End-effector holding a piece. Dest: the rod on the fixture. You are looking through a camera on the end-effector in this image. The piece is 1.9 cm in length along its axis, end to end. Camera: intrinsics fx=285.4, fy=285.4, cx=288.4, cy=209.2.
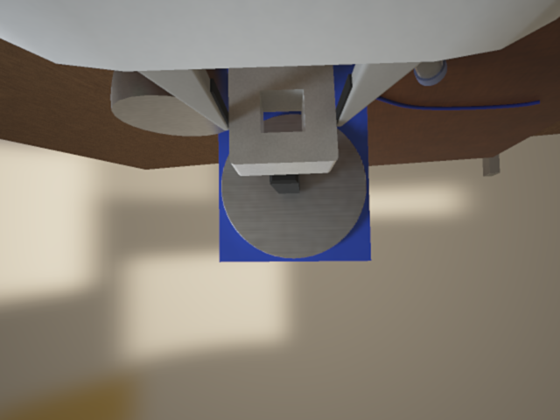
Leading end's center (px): [282, 129]
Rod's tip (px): [283, 168]
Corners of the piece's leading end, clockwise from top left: [236, 88], [326, 85], [331, 172], [237, 176]
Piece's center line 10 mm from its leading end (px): [282, 120]
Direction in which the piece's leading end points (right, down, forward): [-0.01, 0.12, 0.99]
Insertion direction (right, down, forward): [0.05, 0.04, 1.00]
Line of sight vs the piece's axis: 22°
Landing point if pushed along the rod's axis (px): [286, 144]

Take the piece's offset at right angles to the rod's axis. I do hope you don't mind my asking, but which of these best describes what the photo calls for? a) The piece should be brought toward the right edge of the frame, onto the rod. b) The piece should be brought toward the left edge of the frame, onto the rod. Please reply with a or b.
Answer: b

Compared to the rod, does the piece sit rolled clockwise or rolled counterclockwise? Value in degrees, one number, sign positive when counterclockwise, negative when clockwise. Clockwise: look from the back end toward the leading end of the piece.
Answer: +1

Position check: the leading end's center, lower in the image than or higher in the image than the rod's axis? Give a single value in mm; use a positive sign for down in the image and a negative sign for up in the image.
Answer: -13.7

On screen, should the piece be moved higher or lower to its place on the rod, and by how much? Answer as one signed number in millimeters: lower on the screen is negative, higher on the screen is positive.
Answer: -13.7 mm

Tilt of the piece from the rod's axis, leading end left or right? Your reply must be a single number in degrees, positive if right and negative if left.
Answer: -3
